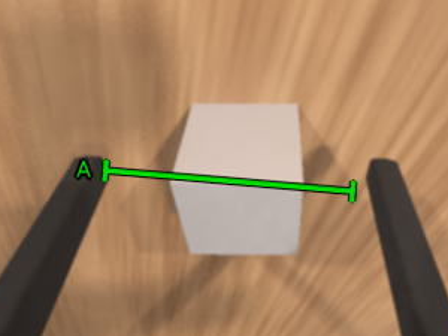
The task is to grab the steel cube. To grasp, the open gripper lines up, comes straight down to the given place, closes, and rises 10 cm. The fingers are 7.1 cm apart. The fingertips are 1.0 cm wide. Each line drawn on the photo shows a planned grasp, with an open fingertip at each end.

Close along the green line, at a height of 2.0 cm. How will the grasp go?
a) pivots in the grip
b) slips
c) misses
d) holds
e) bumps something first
d
